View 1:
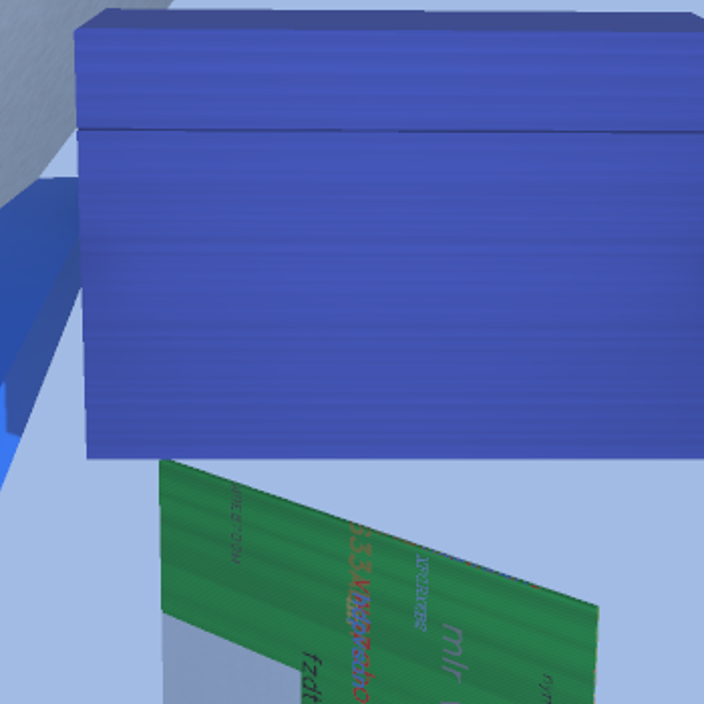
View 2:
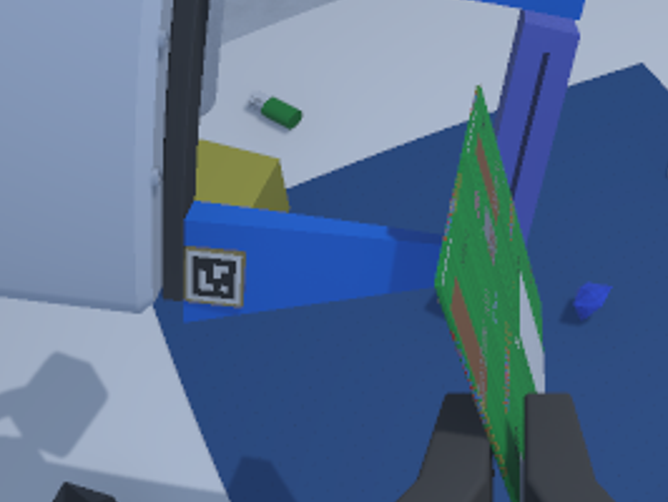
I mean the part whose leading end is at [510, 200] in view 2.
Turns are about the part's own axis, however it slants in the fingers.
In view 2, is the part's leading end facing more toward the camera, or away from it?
away

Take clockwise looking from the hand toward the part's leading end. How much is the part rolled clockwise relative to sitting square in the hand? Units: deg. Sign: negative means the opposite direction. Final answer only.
-14.0
